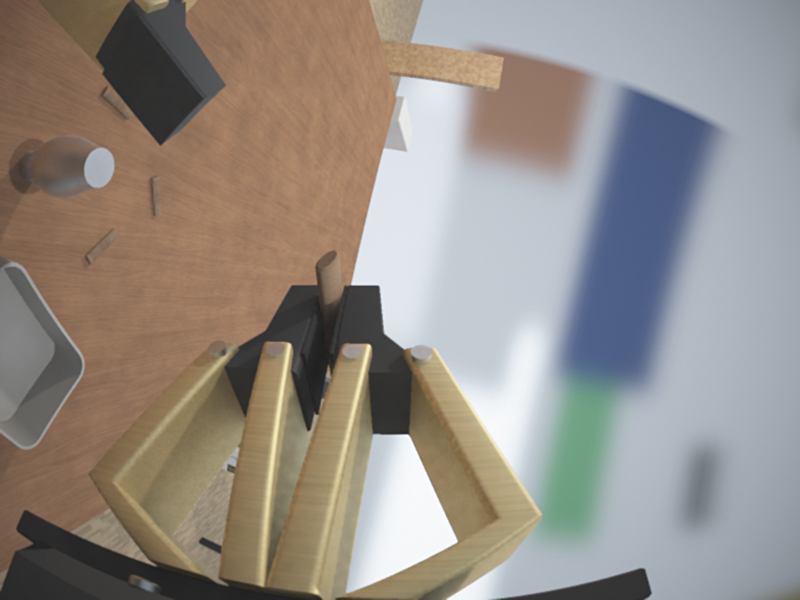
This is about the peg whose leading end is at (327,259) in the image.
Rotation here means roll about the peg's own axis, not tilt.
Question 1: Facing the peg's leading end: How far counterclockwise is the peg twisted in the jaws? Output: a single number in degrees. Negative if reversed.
-13
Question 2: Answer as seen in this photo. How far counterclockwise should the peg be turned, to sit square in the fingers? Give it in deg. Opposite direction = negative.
13
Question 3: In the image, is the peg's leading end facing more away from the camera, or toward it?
Toward
